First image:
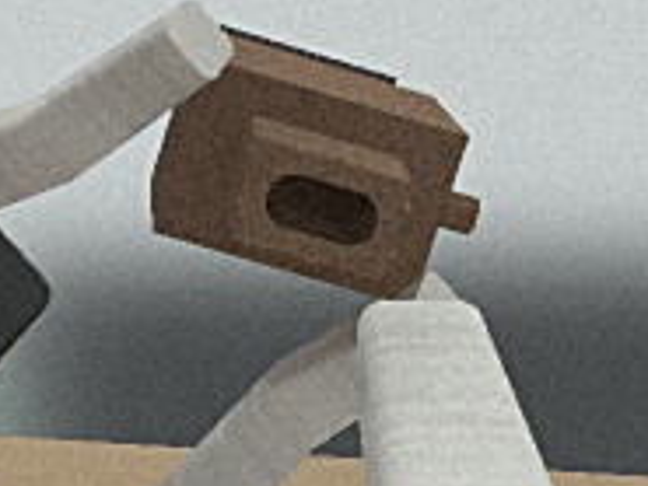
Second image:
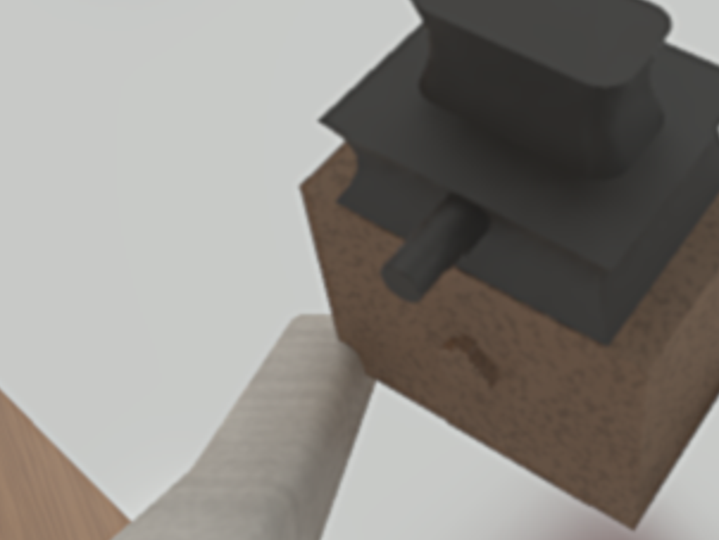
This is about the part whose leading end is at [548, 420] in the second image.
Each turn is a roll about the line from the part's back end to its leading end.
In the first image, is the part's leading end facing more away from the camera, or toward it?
toward

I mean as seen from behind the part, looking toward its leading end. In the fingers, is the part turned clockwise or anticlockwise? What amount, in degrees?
clockwise, 31°

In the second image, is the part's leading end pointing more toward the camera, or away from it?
away
